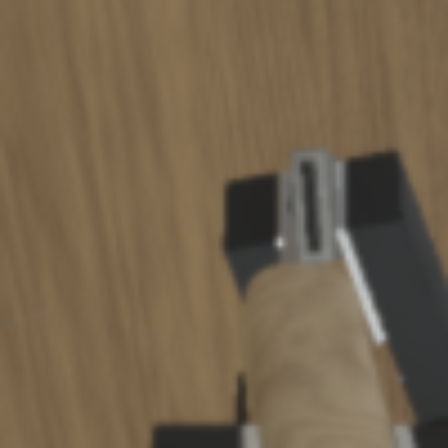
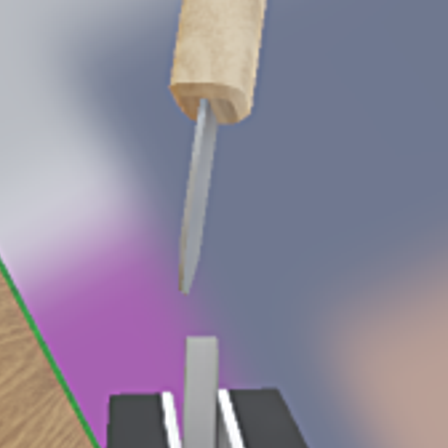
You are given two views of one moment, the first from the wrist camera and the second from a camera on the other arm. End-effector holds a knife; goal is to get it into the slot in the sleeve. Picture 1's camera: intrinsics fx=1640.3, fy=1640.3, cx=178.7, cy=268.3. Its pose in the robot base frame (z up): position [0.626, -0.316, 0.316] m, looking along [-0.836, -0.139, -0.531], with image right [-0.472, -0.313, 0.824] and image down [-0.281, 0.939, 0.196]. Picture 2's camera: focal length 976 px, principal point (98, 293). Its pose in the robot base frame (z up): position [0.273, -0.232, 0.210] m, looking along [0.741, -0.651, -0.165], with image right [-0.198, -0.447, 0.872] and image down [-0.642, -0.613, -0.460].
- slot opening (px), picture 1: (311, 205)
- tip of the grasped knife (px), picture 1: (283, 238)
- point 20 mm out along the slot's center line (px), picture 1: (300, 202)
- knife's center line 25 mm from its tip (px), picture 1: (293, 297)
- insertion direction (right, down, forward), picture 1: [0.16, -0.01, 0.99]
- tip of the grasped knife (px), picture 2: (183, 292)
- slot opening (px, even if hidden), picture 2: (203, 357)
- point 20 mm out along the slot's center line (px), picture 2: (205, 266)
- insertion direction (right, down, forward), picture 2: [-0.08, 0.88, -0.47]
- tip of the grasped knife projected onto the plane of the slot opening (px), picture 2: (181, 346)
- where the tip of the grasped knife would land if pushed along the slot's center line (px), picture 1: (290, 238)
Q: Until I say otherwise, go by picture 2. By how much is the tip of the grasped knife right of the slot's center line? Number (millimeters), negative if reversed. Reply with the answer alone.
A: -4.1
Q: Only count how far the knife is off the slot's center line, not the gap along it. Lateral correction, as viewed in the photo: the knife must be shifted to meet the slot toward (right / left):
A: Right
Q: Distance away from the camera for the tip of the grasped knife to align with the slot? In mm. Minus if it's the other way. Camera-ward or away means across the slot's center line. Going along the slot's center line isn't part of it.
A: 4.8
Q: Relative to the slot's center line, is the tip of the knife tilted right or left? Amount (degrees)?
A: left, 6°
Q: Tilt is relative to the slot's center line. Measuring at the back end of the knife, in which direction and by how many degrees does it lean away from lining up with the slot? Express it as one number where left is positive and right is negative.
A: -6°
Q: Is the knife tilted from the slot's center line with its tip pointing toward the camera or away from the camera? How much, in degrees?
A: away, 21°
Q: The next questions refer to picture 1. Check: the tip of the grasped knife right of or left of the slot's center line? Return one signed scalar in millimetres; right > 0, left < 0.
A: -3.4
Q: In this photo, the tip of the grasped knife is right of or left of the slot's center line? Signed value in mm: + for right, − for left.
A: -3.4
